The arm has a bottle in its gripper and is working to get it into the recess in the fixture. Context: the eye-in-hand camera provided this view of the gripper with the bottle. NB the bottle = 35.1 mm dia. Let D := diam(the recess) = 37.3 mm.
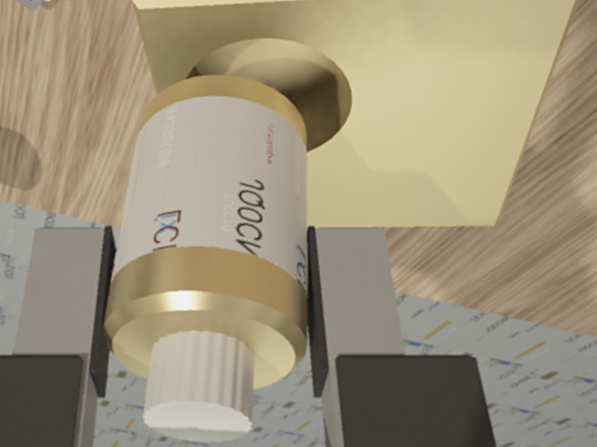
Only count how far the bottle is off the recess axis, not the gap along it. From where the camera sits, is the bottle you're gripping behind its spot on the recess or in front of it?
In front
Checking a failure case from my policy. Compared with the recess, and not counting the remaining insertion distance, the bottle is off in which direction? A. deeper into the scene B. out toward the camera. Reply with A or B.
B
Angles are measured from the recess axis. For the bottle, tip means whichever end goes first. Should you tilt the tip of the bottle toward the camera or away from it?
toward
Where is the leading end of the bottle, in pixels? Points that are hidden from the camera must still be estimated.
(223, 131)
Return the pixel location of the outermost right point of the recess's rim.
(351, 109)
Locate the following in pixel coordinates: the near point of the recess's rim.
(271, 38)
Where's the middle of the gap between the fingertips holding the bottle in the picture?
(210, 242)
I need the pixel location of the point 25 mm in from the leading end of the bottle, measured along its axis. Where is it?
(214, 226)
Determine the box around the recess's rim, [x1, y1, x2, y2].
[181, 38, 352, 159]
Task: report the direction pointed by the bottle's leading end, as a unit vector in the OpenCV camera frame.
[0.07, -0.81, 0.58]
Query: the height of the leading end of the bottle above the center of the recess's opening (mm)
9
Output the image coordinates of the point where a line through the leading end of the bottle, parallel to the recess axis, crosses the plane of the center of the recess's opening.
(225, 100)
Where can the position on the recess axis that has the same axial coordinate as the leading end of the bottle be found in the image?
(264, 135)
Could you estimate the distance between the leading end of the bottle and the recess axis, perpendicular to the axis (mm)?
9
